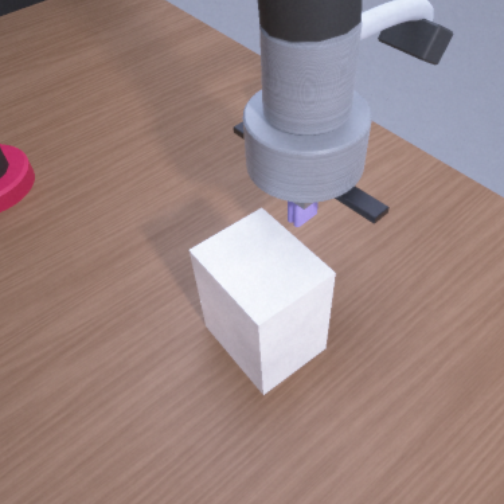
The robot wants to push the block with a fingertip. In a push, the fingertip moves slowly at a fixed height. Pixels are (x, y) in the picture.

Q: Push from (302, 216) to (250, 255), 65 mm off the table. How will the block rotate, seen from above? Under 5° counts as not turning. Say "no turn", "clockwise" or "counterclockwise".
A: counterclockwise
